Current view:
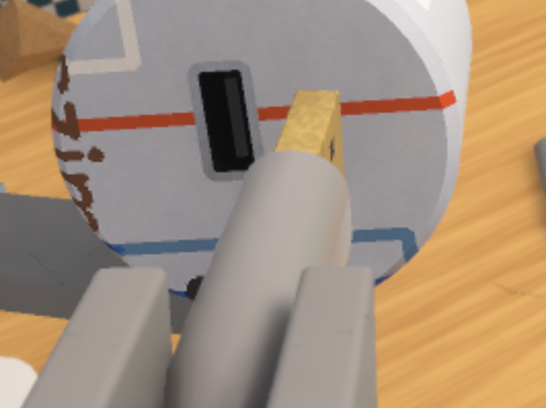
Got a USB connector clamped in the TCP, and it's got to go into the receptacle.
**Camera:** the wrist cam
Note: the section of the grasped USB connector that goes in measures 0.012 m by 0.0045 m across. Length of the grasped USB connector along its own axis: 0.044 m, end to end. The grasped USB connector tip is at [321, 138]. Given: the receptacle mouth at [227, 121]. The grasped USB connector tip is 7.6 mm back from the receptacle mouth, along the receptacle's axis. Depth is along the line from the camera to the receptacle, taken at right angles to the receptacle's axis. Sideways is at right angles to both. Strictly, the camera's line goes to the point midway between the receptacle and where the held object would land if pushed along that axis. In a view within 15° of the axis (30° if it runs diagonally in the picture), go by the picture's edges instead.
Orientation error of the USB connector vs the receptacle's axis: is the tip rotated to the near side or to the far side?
near side

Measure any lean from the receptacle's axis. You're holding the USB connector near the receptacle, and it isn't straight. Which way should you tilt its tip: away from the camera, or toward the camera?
away

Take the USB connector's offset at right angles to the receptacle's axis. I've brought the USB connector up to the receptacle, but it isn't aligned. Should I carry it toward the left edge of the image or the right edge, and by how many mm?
The left edge, 10.0 mm

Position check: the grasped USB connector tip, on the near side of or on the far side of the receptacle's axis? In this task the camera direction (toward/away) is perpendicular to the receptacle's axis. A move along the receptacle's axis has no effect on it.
near side

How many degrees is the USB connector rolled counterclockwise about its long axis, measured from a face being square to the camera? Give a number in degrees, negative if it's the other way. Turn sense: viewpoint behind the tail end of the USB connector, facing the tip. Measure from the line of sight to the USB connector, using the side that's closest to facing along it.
+18

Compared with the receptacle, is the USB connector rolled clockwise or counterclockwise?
clockwise

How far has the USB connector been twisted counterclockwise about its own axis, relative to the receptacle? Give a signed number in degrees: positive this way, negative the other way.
-5

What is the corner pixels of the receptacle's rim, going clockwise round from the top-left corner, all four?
[197, 72], [240, 69], [256, 170], [213, 172]

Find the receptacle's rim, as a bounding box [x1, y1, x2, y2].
[197, 69, 256, 172]

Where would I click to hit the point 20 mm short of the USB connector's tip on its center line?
[281, 264]

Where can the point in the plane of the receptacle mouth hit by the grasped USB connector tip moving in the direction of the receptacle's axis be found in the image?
[332, 105]

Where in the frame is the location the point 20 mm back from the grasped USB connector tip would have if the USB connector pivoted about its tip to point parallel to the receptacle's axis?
[287, 245]

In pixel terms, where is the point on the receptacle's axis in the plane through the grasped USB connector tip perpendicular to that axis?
[210, 155]
